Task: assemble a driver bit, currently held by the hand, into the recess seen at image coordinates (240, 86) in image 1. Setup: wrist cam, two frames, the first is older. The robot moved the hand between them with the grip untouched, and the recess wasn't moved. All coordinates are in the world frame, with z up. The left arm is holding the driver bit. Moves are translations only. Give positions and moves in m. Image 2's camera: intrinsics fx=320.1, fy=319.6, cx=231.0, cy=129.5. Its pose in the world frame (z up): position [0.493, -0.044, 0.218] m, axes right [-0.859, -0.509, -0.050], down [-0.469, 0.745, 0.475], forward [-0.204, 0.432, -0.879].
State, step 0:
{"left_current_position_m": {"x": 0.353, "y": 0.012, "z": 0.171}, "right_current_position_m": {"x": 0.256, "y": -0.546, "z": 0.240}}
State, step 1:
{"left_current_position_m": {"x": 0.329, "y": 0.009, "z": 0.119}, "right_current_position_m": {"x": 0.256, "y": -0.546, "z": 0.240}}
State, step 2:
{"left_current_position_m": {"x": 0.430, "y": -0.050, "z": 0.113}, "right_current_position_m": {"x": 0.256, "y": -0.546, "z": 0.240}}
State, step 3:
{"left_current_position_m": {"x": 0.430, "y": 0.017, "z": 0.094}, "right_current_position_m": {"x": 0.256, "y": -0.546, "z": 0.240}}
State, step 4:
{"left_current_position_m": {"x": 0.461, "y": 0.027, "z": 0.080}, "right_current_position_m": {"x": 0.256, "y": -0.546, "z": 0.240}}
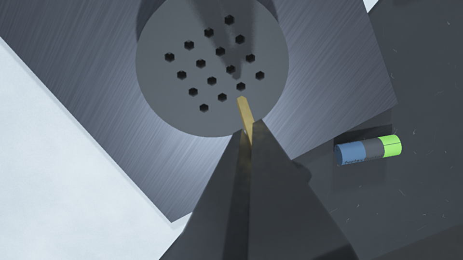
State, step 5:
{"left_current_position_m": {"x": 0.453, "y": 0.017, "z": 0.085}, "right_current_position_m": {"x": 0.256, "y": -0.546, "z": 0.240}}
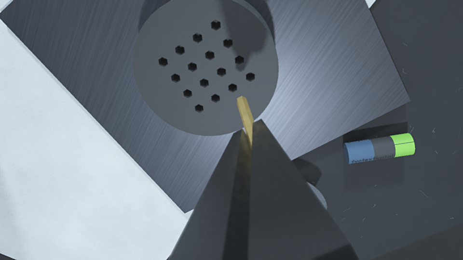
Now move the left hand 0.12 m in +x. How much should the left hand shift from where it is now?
{"x": 0.120, "y": 0.000, "z": 0.000}
